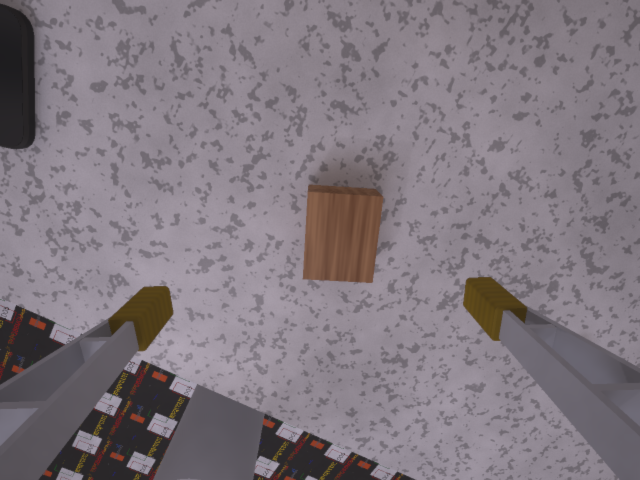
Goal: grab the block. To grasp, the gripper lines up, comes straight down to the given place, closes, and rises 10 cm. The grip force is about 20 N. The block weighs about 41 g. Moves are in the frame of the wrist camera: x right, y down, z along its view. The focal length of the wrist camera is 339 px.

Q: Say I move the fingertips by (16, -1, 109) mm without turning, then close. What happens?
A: It's held firmly, and lifts cleanly.

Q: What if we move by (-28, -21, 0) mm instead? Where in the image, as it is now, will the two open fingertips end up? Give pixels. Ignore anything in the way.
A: (88, 237) and (380, 229)
